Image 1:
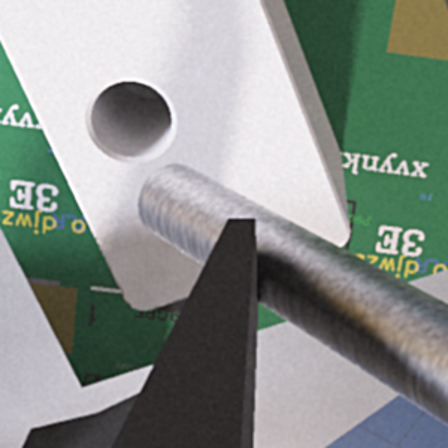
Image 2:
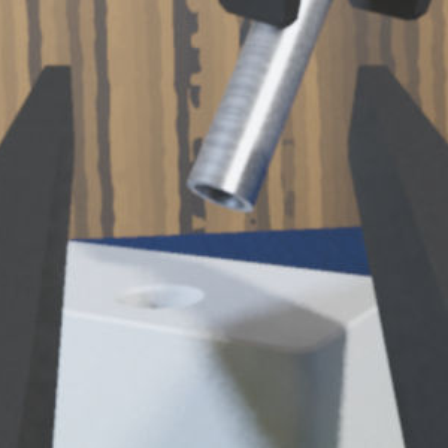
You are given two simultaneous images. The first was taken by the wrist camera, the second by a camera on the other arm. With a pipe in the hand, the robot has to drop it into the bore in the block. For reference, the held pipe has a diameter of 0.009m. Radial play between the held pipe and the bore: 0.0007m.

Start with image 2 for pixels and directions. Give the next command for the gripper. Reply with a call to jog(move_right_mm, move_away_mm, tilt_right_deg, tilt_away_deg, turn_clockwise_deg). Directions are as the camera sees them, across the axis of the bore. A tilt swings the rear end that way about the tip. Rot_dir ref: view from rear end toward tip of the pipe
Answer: jog(-8.2, 0.6, -24, -24, 0)
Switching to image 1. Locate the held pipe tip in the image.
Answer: (171, 199)
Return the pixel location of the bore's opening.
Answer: (130, 121)
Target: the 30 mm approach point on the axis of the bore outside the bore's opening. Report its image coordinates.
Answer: (95, 218)
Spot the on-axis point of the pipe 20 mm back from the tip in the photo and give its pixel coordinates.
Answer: (260, 252)
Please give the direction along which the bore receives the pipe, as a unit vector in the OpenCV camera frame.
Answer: [-0.01, -0.38, 0.92]
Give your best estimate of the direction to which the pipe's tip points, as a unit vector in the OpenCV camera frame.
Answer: [-0.56, -0.26, 0.79]
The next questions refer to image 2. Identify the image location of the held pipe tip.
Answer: (219, 196)
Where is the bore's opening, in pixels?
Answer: (158, 296)
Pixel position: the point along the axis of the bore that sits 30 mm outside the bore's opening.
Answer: (151, 62)
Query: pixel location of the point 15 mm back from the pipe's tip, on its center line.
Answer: (260, 93)
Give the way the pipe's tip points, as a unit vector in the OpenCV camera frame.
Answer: [-0.38, 0.85, -0.36]
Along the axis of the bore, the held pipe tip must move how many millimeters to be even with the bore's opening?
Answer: 13 mm
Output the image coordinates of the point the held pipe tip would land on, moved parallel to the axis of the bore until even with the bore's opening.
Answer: (223, 295)
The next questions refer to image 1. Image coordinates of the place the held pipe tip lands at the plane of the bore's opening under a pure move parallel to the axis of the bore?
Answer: (180, 160)
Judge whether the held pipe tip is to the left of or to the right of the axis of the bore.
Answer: Right
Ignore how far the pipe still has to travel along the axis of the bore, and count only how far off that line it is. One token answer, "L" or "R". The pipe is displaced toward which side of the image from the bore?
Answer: R
